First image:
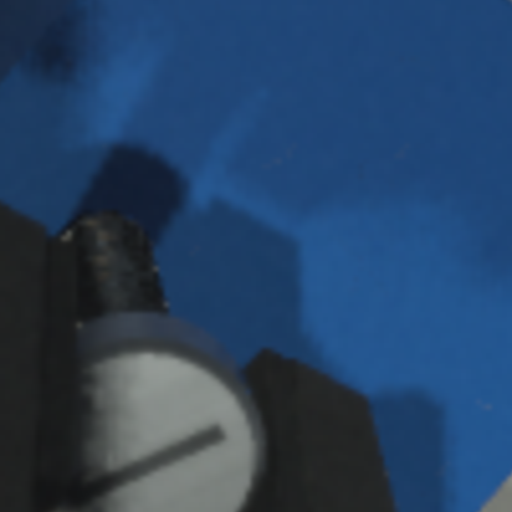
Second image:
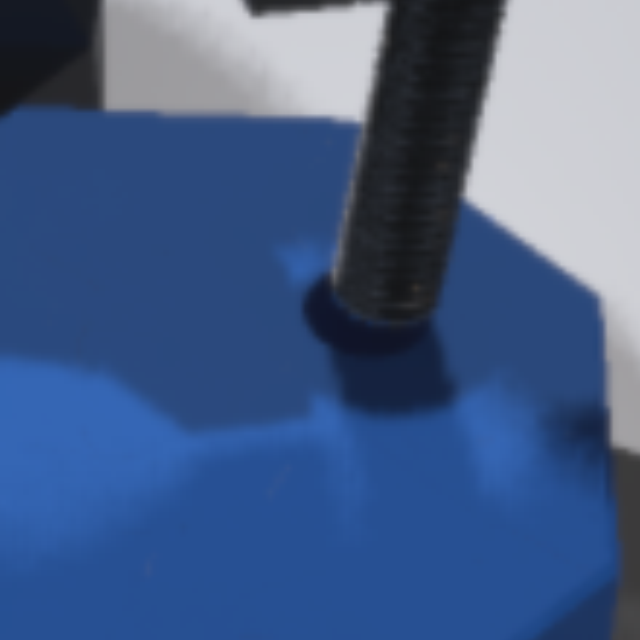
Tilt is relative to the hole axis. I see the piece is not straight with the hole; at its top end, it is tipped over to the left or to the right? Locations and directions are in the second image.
It is tipped to the right.
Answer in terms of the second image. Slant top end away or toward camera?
toward
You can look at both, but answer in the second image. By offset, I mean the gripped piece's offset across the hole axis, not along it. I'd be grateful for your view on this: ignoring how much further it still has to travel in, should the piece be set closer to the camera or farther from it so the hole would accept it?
farther
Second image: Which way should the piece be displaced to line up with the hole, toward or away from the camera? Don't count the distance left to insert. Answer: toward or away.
away
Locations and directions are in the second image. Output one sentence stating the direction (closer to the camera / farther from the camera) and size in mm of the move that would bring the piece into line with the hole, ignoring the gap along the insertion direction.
Move it 0.9 mm farther from the camera.
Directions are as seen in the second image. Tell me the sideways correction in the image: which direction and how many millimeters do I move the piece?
Left, 1.0 mm
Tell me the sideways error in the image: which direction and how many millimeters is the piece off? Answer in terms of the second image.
Right, 1.0 mm
